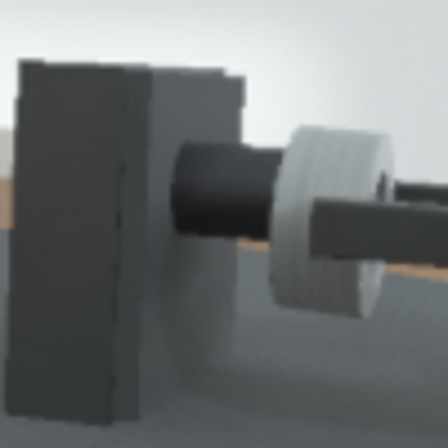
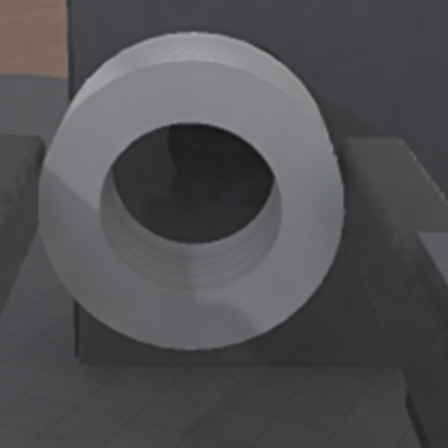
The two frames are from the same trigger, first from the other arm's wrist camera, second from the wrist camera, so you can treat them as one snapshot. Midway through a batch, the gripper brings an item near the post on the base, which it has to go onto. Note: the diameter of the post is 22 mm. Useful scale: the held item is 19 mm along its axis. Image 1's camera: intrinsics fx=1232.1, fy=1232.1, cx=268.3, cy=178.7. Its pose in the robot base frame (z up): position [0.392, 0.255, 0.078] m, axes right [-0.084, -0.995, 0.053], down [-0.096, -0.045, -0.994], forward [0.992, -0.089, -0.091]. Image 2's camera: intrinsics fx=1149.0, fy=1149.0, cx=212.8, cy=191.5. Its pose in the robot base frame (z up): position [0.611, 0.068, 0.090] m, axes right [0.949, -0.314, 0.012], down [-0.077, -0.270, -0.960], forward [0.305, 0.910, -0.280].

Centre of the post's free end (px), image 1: (282, 194)
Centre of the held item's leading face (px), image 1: (291, 215)
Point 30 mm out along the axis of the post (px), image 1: (414, 204)
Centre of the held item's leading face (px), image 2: (193, 167)
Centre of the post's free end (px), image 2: (240, 138)
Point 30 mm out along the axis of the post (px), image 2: (249, 194)
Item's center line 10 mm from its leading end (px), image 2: (192, 189)
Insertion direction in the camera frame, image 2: [-0.02, -0.28, 0.96]
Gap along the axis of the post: 3.8 mm
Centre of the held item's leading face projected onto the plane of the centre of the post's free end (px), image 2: (193, 161)
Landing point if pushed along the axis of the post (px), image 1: (274, 214)
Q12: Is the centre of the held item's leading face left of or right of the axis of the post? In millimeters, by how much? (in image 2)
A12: 7.0 mm left
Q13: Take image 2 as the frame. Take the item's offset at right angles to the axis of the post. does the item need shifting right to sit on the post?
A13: yes
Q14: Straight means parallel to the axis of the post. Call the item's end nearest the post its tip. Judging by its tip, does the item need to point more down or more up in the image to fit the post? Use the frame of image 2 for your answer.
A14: down
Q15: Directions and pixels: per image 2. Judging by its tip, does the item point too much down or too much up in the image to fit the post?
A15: up
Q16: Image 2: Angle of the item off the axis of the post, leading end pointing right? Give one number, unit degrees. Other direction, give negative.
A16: 1
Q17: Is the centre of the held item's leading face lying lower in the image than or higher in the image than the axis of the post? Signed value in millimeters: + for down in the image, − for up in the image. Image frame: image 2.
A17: 3.6
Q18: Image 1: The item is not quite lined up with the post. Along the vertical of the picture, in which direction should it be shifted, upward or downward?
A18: Upward
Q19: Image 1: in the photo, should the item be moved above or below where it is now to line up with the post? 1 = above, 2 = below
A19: 1
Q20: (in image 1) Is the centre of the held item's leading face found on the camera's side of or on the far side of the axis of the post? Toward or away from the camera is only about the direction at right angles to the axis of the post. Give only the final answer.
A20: Camera's side
